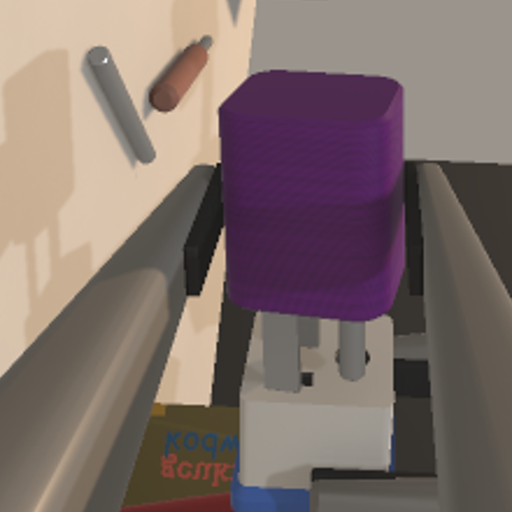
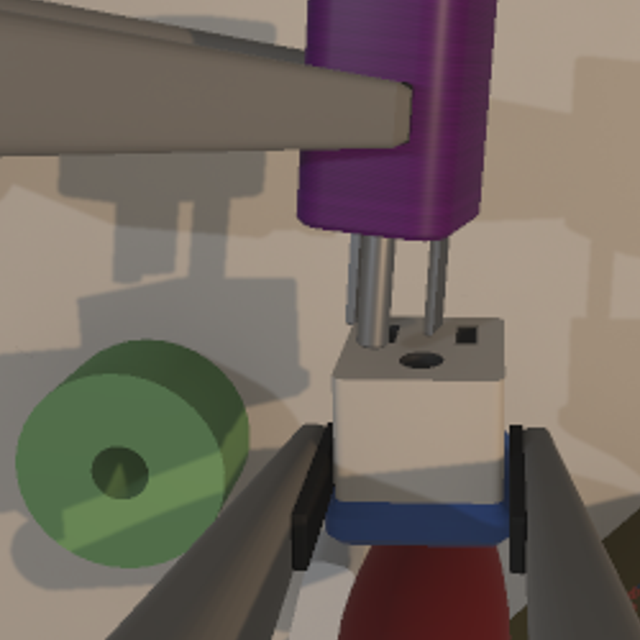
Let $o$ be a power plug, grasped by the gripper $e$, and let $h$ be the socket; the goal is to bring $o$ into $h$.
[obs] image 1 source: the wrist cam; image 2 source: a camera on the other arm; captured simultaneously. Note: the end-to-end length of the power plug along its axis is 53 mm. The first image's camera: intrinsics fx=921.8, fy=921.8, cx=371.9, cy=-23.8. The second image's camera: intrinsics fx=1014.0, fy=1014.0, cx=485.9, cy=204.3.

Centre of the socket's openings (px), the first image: (320,355)
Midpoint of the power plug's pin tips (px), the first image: (320,370)
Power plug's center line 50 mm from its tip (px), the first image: (313,110)
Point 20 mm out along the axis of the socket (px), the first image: (324,263)
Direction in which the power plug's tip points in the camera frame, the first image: [0.01, 0.97, 0.23]
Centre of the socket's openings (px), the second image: (424,345)
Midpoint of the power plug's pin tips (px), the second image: (384,334)
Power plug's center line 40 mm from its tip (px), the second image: (402,73)
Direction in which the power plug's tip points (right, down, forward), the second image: [-0.08, 0.98, 0.16]
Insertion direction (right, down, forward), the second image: [-0.01, 0.97, 0.22]
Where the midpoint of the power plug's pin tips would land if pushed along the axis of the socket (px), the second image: (384,346)
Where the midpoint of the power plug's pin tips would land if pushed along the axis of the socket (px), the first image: (320,378)
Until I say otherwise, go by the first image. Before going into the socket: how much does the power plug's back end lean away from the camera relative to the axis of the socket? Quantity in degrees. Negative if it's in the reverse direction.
4
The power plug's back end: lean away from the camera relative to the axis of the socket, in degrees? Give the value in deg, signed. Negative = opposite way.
4
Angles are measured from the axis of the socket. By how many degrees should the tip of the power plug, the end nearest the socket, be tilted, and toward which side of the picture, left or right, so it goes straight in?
4° to the left
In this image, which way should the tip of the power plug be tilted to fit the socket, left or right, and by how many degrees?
Left, 4 degrees
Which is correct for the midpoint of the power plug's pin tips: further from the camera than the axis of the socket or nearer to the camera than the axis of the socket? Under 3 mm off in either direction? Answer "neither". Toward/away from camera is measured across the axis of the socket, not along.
Nearer
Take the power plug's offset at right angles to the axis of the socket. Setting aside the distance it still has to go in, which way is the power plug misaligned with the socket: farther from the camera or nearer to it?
Nearer
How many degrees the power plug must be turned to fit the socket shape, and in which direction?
11° counterclockwise
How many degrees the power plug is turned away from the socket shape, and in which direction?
11° clockwise
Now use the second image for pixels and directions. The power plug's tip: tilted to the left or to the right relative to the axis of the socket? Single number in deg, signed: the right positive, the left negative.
-5
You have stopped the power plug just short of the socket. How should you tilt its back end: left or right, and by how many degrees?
Left, 5°
